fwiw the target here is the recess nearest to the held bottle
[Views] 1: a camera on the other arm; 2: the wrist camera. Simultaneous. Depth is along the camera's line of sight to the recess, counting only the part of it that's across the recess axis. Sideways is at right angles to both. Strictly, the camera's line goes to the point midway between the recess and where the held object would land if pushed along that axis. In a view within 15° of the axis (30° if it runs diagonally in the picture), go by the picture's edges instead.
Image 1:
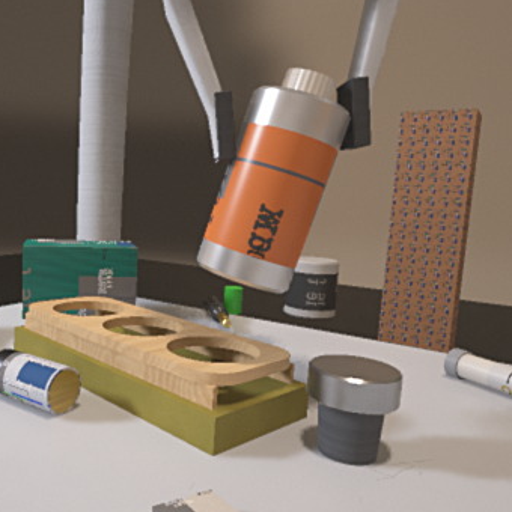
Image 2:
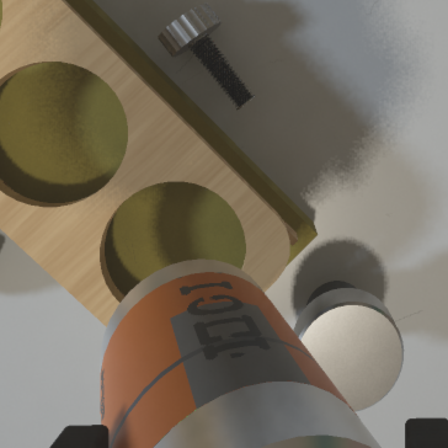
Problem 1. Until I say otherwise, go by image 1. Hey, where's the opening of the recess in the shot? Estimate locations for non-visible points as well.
x=212, y=348
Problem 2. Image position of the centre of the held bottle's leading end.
x=240, y=277
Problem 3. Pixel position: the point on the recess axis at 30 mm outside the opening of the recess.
x=215, y=294
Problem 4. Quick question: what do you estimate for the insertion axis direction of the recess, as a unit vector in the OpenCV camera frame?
[-0.04, 0.99, 0.14]
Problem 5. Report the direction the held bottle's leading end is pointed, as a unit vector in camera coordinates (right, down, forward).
[-0.30, 0.94, 0.16]
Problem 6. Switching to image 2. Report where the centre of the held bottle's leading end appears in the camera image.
x=190, y=340
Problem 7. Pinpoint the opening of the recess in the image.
x=174, y=252
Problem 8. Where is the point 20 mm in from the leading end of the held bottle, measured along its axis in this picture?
x=202, y=373
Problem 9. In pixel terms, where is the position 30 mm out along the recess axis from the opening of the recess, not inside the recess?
x=158, y=282
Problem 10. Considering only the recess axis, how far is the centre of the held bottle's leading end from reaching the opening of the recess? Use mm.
42 mm
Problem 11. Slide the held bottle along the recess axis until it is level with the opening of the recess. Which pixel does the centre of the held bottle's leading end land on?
x=205, y=286
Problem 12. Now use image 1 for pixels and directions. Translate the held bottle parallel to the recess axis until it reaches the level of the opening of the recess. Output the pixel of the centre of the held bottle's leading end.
x=235, y=356
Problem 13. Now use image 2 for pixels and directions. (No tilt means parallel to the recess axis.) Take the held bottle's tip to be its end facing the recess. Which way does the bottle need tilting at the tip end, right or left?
Right
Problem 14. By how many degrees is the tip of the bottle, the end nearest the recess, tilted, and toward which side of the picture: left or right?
15° to the left
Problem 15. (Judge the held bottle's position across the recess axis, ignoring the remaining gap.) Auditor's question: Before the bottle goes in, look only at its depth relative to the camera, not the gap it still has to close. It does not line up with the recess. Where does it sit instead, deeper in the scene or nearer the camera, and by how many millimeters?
Deeper in the scene, 8 mm
